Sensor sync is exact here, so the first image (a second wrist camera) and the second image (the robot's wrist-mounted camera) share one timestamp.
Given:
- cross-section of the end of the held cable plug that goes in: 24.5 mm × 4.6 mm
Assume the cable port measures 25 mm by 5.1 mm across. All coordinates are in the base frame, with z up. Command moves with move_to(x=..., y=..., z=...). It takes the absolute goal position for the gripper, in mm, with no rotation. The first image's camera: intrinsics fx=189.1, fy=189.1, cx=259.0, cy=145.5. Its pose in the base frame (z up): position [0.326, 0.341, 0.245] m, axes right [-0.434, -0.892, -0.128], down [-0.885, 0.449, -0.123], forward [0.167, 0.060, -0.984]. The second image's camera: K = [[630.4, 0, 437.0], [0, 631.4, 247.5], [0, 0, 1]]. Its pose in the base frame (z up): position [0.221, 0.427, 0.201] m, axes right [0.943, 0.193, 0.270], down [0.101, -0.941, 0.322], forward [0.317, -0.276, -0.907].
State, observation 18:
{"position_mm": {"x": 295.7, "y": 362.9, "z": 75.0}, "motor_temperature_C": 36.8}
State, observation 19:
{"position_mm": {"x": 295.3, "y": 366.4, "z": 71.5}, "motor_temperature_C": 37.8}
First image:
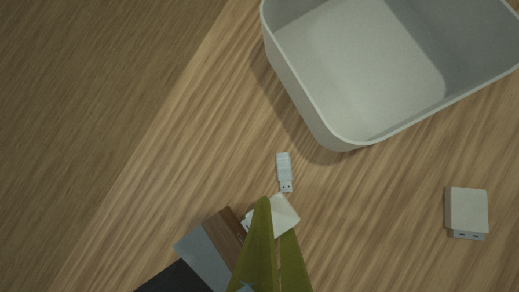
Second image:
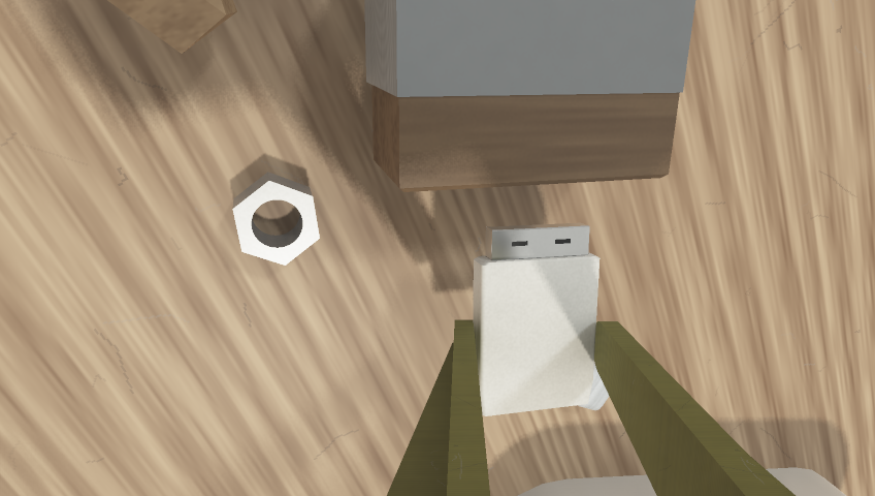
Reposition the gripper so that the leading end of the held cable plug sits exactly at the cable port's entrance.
move_to(x=285.0, y=375.2, z=66.5)
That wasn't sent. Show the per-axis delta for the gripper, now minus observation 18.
{"x": -0.4, "y": 3.5, "z": -3.5}
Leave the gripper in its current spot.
move_to(x=295.3, y=366.4, z=71.5)
